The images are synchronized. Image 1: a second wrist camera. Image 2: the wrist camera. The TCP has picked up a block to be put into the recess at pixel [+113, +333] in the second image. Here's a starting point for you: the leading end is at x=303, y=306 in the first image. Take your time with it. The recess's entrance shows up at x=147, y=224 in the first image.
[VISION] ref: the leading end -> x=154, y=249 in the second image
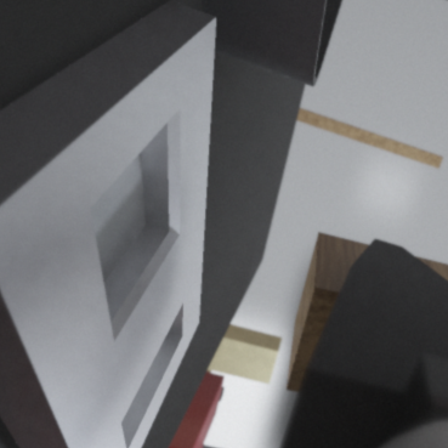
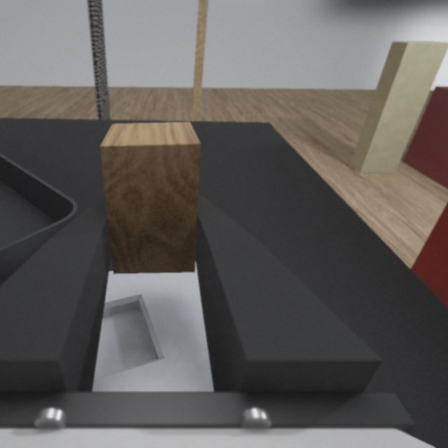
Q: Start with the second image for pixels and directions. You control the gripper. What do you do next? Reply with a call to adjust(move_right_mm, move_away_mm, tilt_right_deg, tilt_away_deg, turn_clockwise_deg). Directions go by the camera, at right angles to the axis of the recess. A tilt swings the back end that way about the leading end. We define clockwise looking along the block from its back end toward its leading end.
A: adjust(-19.6, -12.4, 1, -4, -17)
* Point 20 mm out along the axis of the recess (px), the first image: x=240, y=251
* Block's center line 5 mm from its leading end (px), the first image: x=320, y=310
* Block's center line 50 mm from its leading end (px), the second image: x=150, y=135
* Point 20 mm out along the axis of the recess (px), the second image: x=110, y=302
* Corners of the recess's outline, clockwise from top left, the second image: x=73, y=313, x=138, y=297, x=158, y=355, x=80, y=379
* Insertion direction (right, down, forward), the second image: [0.00, 0.87, 0.49]
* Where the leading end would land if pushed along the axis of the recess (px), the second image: x=153, y=307
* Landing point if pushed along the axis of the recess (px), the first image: x=164, y=269
